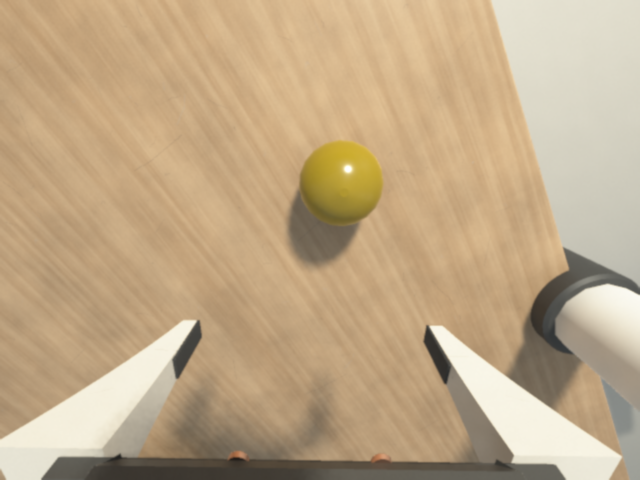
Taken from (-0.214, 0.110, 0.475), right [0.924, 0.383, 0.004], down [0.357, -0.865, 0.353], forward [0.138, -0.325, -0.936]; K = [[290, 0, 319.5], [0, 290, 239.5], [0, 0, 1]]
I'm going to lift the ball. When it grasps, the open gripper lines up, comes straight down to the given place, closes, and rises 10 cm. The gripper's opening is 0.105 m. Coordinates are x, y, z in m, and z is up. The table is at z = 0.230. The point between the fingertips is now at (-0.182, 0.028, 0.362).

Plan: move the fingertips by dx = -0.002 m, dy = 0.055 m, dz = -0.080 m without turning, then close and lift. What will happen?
It slips out of the fingers as they lift.

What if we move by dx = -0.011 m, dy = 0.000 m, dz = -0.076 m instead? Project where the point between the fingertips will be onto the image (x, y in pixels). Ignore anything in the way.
(300, 256)

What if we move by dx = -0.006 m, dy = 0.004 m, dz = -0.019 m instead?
(307, 298)

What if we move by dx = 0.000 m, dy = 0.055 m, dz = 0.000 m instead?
(363, 228)

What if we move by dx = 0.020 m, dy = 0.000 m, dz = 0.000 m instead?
(351, 343)
